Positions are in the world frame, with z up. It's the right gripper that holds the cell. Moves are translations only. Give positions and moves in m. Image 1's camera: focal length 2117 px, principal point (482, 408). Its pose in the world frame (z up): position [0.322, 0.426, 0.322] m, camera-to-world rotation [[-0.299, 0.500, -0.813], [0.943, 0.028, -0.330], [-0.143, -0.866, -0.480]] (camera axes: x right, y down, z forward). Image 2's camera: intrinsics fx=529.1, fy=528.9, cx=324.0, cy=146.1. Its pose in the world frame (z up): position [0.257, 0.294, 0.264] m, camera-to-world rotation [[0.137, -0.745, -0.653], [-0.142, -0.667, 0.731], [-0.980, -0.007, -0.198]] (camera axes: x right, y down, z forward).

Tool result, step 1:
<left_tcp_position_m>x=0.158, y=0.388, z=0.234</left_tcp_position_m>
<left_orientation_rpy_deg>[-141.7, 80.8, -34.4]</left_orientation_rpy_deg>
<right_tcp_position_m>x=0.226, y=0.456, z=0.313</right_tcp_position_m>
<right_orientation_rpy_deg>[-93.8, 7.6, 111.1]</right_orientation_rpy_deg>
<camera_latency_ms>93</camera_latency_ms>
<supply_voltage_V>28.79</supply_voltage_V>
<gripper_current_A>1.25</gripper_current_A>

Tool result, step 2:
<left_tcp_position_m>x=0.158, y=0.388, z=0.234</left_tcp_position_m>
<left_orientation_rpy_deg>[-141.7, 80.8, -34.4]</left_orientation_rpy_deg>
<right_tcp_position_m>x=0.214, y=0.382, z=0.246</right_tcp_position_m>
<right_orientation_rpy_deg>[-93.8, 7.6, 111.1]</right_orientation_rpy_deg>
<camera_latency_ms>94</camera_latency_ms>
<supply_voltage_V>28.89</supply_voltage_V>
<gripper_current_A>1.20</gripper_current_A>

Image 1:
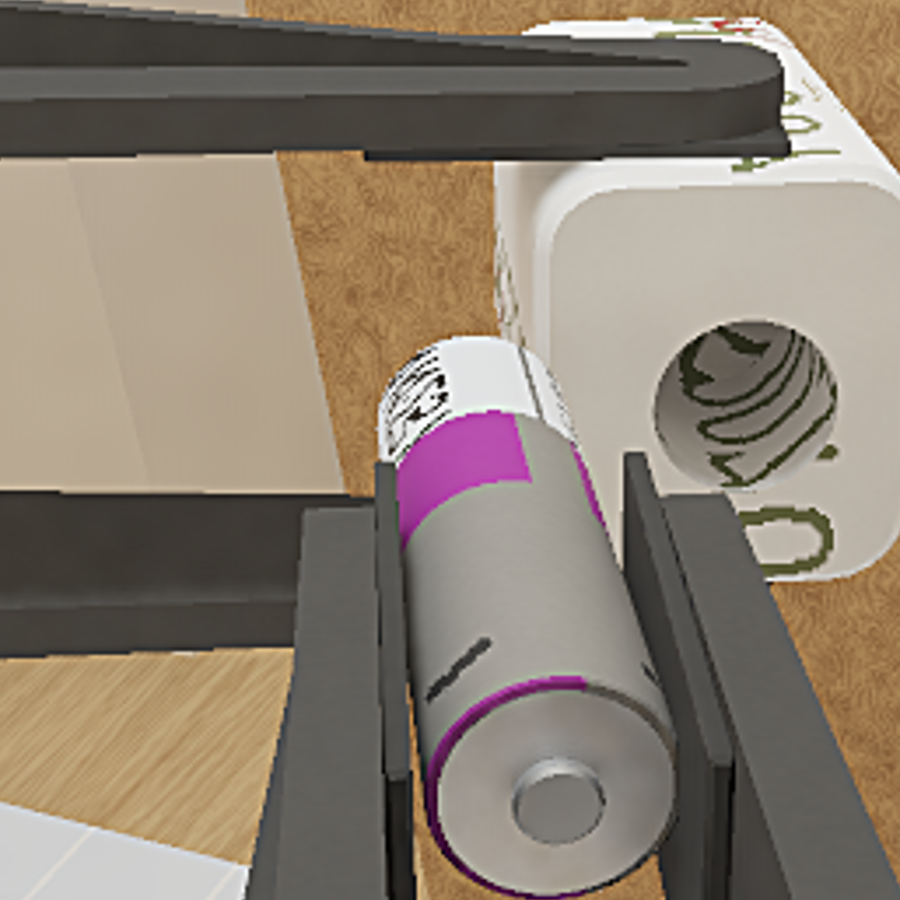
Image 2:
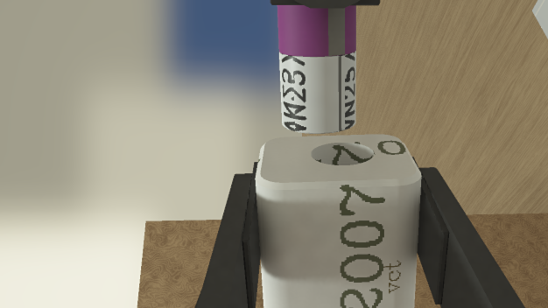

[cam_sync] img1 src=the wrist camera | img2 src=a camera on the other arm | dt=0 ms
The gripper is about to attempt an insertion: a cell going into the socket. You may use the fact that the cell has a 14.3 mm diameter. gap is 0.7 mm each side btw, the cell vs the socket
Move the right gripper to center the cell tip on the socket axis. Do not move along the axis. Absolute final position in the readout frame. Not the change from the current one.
x=0.206, y=0.403, z=0.236
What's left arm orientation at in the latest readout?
[-141.7, 80.8, -34.4]
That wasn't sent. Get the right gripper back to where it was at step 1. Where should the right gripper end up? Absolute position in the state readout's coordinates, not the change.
x=0.226, y=0.456, z=0.313
